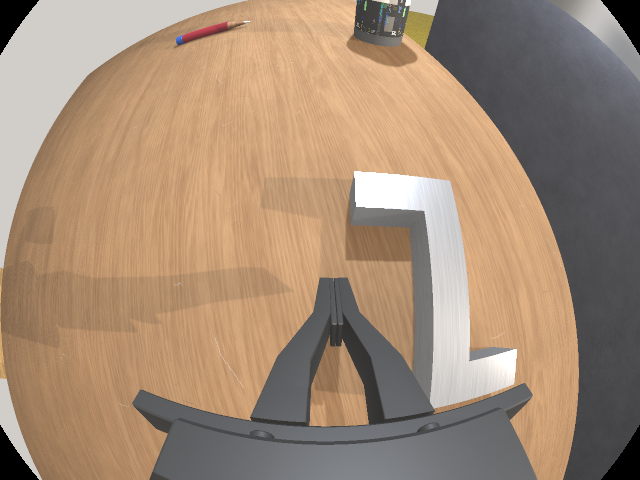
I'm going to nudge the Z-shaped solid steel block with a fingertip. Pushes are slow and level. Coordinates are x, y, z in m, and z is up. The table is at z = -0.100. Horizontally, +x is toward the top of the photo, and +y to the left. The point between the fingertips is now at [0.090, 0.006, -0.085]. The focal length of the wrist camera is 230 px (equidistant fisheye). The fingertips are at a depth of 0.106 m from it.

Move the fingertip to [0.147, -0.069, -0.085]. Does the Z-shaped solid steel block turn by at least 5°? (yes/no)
yes

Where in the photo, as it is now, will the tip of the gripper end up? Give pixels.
[450, 188]

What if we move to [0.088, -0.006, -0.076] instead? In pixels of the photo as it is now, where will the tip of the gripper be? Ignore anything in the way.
[362, 290]
